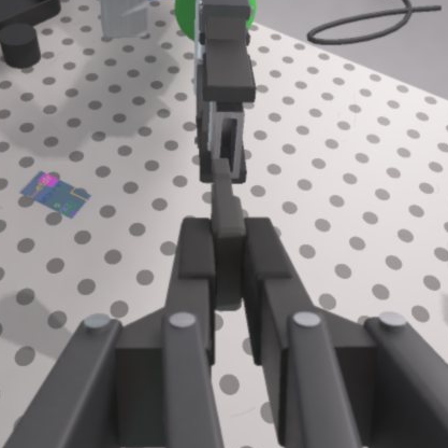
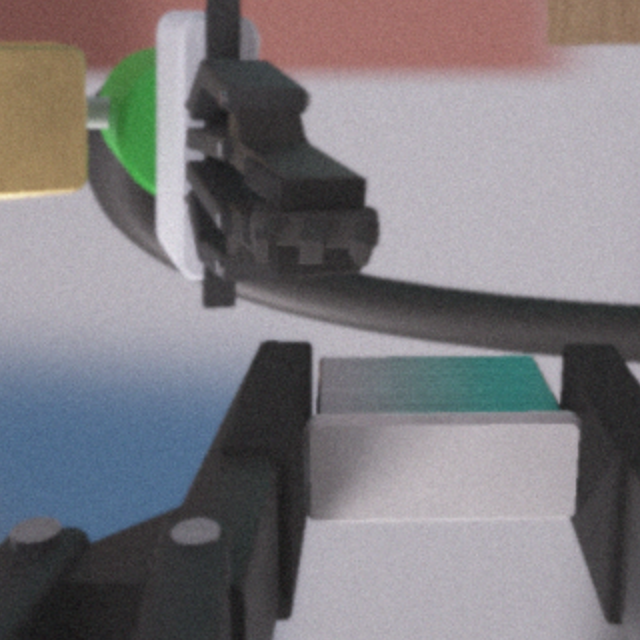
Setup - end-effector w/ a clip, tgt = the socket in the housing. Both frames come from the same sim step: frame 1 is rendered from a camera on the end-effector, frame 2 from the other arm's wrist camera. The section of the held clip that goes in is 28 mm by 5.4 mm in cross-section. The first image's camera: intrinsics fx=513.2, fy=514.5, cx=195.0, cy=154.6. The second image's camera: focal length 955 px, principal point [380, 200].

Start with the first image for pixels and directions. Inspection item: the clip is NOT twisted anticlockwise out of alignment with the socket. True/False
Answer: False
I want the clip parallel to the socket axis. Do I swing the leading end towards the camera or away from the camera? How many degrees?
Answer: 0°
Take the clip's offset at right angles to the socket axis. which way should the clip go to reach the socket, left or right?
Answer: right
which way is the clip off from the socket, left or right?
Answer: left
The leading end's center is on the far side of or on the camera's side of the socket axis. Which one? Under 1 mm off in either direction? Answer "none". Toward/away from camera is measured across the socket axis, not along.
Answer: camera's side
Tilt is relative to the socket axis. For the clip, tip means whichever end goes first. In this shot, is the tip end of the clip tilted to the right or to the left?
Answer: It's tilted to the left.
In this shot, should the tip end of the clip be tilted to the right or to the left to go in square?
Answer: It should be tilted to the right.
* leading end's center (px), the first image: [219, 189]
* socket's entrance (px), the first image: [227, 146]
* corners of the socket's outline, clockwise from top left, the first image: [222, 117], [237, 118], [233, 173], [218, 172]
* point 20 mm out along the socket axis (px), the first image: [230, 171]
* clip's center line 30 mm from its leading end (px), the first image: [226, 253]
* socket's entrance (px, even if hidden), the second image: [426, 392]
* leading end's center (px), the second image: [312, 252]
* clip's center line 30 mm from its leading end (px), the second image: [315, 225]
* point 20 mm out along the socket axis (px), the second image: [417, 349]
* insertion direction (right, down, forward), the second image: [0.04, 0.21, -0.98]
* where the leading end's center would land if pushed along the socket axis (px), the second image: [301, 350]
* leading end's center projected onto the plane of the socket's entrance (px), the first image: [213, 106]
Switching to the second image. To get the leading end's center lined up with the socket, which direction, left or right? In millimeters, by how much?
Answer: right, 19.8 mm
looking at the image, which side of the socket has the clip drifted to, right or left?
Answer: left
